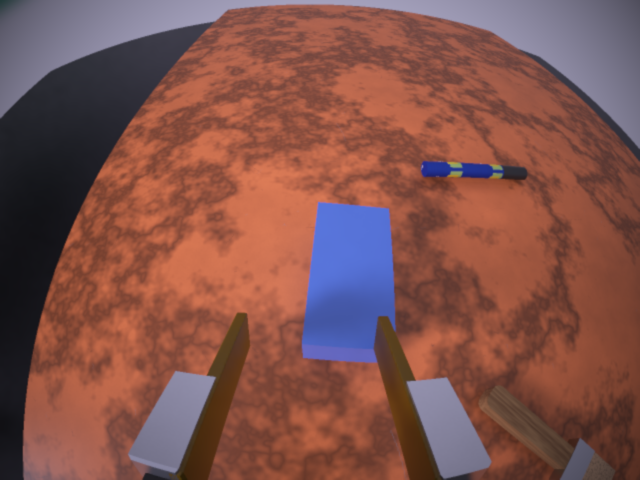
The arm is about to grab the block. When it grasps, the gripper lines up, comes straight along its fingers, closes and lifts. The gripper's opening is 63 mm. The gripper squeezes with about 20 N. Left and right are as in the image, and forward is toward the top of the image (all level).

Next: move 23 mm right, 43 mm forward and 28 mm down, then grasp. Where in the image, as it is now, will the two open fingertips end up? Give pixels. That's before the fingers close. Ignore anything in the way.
(299, 280) and (395, 281)

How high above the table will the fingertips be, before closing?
23 mm

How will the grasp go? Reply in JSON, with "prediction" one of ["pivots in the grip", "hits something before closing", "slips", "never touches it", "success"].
{"prediction": "success"}

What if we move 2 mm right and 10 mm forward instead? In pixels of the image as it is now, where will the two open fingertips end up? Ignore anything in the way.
(254, 311) and (377, 314)

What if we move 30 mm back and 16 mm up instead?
(236, 384) and (387, 387)

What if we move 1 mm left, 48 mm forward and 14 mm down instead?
(260, 261) and (363, 263)

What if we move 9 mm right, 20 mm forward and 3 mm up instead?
(270, 292) and (390, 294)
